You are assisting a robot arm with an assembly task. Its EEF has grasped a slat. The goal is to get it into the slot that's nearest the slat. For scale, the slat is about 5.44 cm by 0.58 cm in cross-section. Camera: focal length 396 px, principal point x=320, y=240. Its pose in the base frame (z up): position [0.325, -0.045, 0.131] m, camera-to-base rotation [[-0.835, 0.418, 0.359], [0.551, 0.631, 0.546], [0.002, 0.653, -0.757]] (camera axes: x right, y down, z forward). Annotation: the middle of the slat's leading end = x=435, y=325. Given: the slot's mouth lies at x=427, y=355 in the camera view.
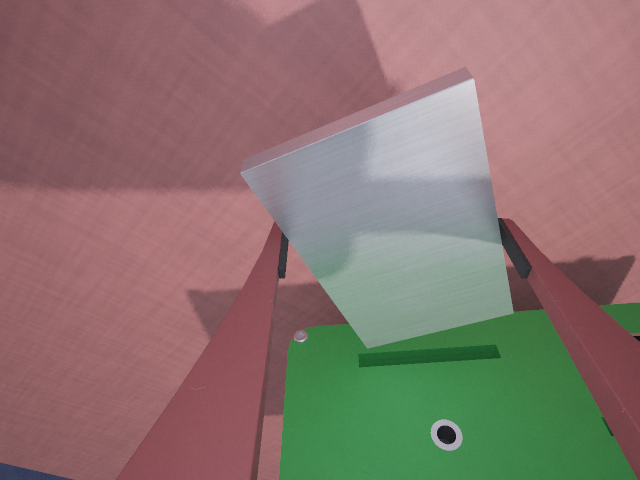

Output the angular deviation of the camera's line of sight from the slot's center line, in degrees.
33 deg

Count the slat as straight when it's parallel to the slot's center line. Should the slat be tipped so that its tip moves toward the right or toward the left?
Its tip should move toward the left.

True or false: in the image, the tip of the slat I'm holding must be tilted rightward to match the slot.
False

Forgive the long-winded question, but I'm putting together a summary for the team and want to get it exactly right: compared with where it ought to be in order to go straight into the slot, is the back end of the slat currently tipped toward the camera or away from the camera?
Toward

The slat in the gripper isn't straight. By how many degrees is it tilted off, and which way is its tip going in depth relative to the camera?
10°, tip away from the camera

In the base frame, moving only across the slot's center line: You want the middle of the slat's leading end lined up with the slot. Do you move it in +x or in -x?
+x

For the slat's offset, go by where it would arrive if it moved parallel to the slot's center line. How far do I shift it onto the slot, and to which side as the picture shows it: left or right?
1.5 mm to the left

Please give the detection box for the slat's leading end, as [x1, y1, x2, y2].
[365, 300, 513, 348]

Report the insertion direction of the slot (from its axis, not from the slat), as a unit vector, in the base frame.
[0.45, 0.89, 0.00]

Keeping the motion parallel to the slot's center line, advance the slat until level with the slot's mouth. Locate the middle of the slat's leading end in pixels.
x=432, y=349

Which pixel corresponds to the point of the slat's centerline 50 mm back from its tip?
x=397, y=241

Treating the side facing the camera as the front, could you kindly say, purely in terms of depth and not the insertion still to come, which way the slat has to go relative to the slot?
Toward the front

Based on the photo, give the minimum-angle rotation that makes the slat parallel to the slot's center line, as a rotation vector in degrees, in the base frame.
[4, -2, -17]

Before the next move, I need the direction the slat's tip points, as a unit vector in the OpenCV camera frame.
[0.41, 0.63, 0.66]

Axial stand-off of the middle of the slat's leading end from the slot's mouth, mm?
15.7 mm
